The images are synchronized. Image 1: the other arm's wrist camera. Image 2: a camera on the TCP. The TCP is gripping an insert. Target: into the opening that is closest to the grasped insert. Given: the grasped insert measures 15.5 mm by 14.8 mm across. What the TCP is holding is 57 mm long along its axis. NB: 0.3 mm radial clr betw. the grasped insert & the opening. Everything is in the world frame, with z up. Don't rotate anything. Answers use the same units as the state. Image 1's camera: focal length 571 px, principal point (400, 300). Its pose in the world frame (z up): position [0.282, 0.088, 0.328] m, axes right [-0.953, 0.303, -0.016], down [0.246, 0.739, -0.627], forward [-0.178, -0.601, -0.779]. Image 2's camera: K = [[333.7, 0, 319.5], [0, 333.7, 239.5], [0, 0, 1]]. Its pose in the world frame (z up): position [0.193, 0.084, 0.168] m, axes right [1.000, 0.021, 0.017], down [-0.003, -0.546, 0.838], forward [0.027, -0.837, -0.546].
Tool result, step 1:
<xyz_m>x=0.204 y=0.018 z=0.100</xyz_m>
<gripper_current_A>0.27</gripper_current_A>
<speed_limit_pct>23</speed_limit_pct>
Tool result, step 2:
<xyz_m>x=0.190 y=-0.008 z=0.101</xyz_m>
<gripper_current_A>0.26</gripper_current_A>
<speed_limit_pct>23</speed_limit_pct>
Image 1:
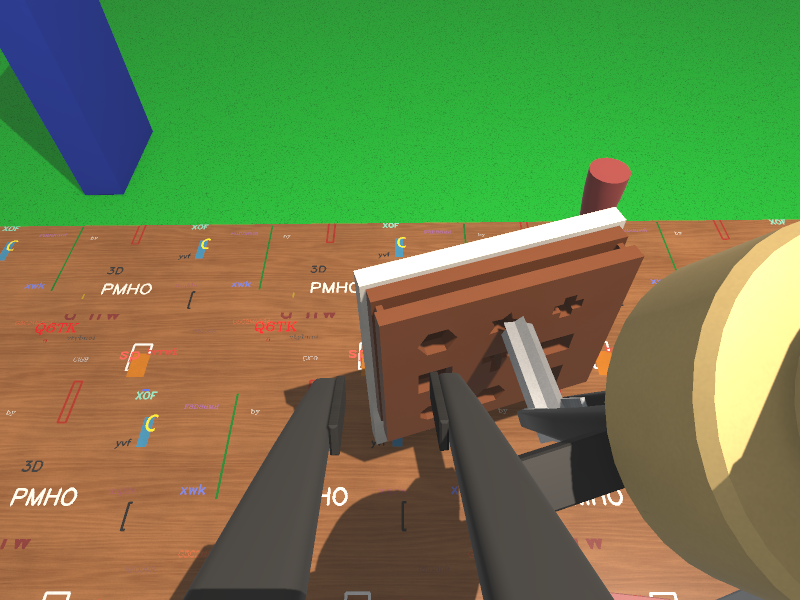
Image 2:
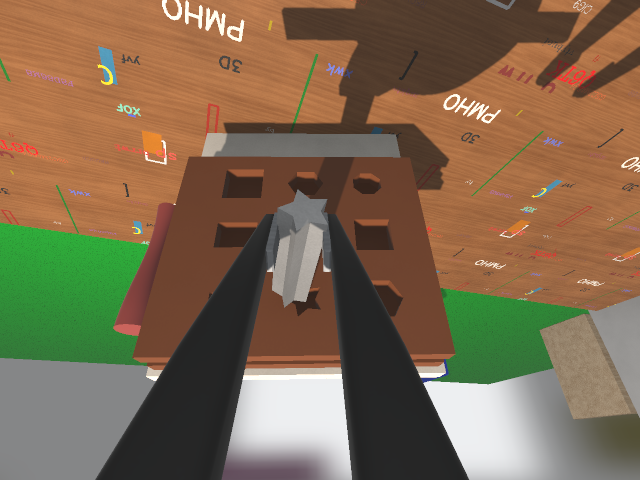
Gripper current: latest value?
0.26 A

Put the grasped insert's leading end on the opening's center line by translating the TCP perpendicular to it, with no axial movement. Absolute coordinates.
x=0.196 y=-0.008 z=0.104

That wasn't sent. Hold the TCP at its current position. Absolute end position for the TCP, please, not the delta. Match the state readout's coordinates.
x=0.190 y=-0.008 z=0.101

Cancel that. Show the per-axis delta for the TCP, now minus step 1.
x=-0.014 y=-0.026 z=0.001
